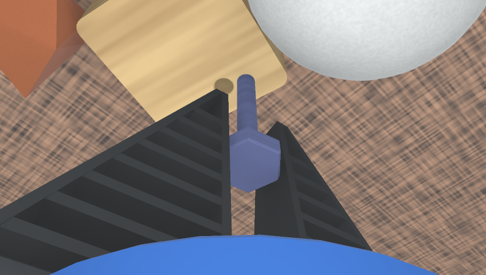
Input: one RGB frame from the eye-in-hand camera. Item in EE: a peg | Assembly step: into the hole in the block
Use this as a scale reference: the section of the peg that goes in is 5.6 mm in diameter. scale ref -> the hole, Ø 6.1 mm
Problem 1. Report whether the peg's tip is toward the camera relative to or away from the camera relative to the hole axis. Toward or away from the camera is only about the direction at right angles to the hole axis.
Toward
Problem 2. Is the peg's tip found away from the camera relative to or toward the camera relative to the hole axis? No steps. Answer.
Toward
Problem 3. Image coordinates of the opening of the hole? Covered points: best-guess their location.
(223, 87)
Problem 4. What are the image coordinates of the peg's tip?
(245, 82)
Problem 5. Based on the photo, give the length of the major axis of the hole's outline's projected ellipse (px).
19
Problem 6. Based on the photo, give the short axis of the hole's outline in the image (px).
16
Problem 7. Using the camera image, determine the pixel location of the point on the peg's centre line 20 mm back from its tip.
(247, 118)
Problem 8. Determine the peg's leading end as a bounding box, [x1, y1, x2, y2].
[237, 74, 254, 89]
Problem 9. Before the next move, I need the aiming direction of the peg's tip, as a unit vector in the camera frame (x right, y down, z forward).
[-0.01, -0.60, 0.80]
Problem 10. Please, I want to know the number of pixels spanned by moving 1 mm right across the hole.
3.1
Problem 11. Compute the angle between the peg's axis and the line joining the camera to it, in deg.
30.0
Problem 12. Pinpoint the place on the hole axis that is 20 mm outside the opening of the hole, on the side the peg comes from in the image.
(222, 123)
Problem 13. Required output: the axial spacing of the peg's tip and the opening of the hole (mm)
2.8
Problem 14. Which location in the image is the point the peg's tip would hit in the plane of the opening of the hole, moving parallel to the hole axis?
(245, 77)
